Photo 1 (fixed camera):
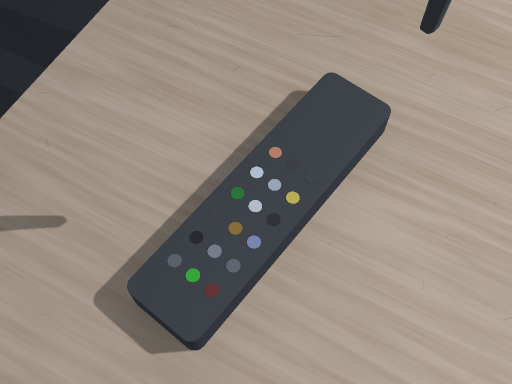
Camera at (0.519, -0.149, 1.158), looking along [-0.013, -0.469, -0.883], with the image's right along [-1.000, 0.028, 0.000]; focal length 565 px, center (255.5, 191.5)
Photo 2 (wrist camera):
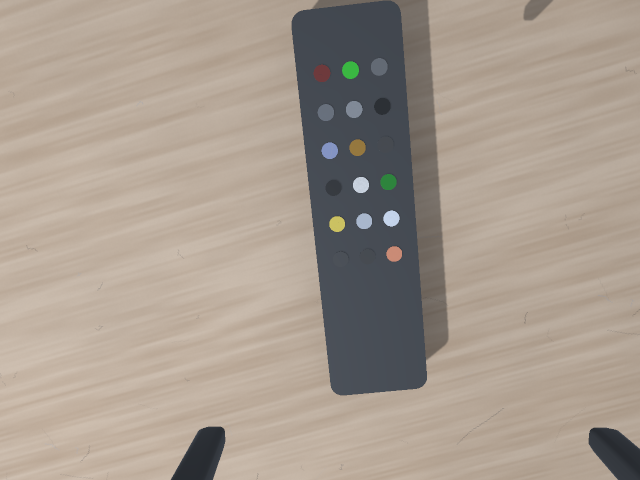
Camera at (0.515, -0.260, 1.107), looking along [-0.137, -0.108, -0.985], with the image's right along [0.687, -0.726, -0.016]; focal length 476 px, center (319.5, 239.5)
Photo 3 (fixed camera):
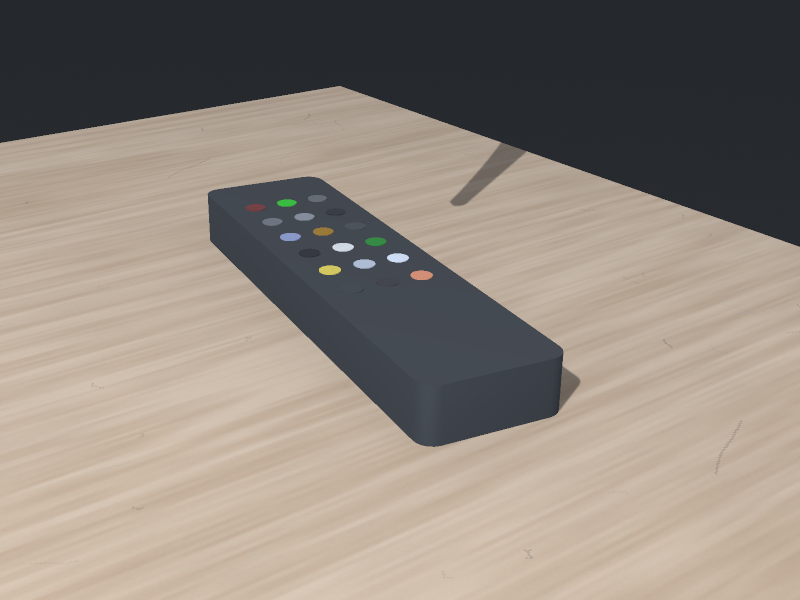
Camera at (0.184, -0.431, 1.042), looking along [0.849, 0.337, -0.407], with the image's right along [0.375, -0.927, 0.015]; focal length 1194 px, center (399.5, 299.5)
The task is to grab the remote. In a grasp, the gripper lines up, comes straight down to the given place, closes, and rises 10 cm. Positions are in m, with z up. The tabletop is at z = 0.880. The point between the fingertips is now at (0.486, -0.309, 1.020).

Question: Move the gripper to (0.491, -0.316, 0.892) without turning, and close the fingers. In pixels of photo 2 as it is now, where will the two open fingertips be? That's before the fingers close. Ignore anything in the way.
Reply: (301, 278) and (457, 278)

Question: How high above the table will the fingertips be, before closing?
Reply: 0.012 m

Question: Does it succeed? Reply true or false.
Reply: true

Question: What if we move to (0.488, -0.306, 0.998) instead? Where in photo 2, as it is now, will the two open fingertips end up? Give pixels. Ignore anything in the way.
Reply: (239, 371) and (537, 371)

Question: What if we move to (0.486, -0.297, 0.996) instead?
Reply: (208, 348) and (502, 348)
